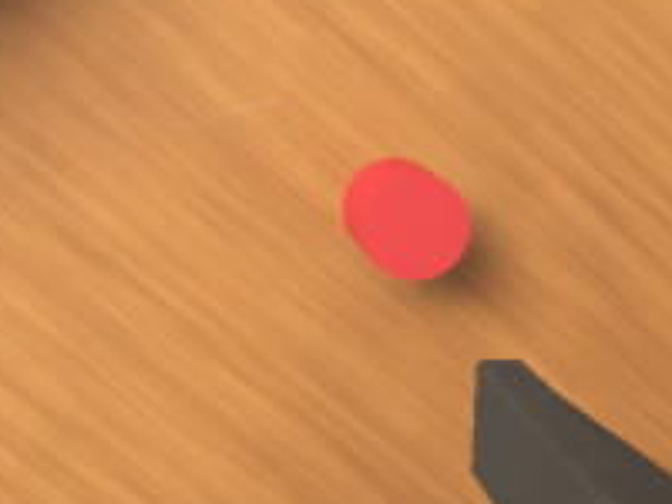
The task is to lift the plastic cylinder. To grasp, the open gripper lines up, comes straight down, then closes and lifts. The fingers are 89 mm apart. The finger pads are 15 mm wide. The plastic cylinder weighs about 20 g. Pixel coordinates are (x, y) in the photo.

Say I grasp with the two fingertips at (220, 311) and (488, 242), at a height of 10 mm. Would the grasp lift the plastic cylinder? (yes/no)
no
